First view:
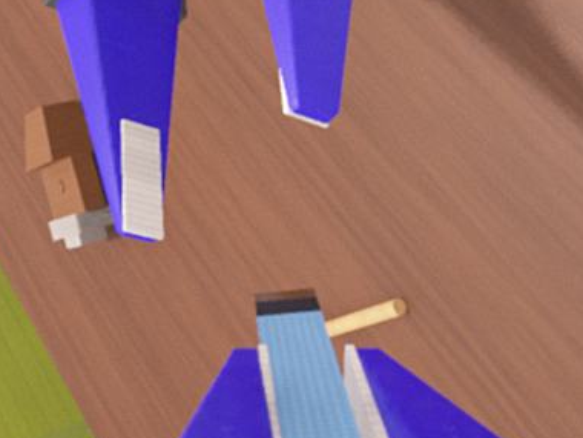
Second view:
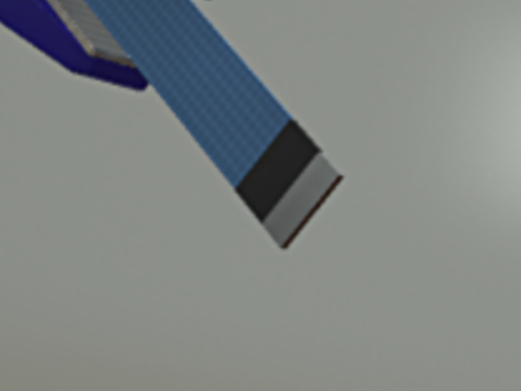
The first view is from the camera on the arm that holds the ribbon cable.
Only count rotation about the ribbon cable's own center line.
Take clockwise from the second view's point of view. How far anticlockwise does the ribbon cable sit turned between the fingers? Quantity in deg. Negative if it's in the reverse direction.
-6
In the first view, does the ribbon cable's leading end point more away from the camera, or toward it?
away
